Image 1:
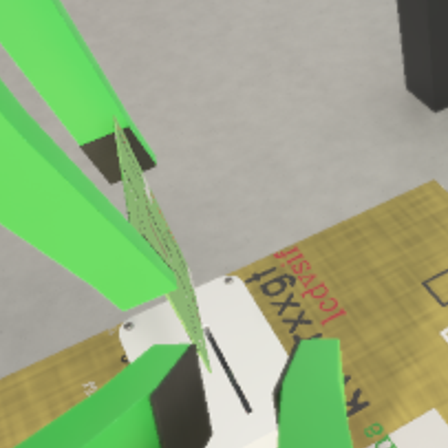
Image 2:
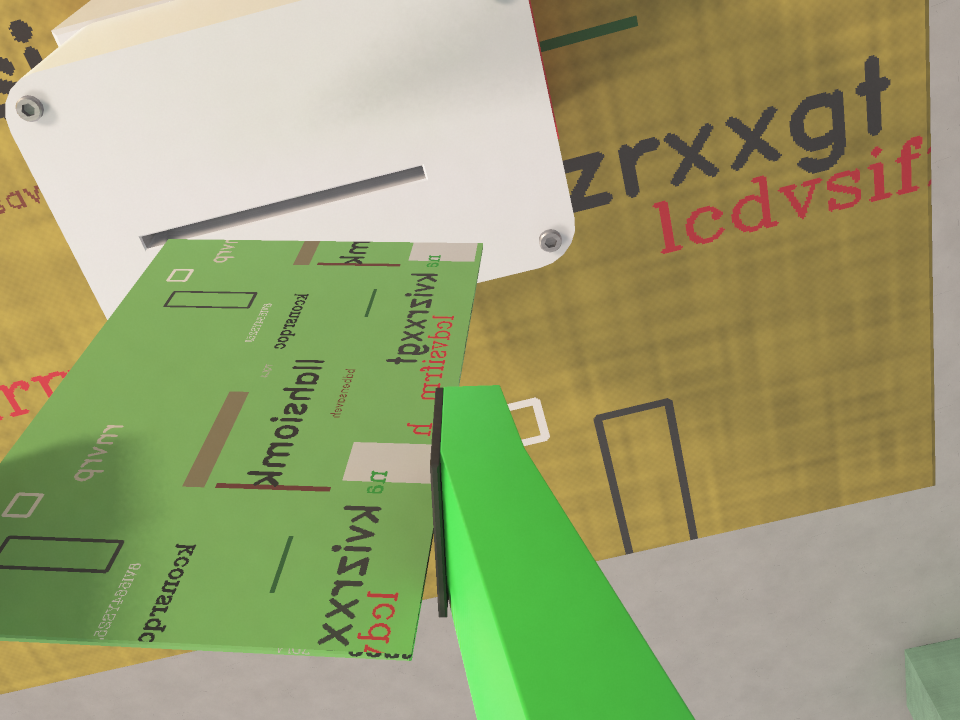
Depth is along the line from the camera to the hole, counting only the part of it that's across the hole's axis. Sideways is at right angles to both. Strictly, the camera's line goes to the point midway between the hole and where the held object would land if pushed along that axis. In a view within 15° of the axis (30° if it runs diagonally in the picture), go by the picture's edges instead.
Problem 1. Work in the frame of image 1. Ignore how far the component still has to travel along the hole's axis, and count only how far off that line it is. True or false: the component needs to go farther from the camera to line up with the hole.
False

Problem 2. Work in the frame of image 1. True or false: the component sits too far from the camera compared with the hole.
True

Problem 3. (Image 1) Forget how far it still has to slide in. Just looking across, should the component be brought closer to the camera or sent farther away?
closer

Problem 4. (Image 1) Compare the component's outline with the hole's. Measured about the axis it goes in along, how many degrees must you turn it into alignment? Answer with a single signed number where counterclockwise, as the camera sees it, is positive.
+12 degrees

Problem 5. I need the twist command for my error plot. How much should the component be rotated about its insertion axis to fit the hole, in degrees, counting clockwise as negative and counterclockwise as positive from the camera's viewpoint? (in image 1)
12°

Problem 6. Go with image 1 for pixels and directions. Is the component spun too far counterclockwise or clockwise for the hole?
Clockwise

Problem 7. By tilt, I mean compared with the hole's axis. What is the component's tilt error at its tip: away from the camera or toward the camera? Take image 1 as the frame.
The tip is off by 8° away from the camera.

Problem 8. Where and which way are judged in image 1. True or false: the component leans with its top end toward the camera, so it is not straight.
True

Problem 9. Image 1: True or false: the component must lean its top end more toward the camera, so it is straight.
False
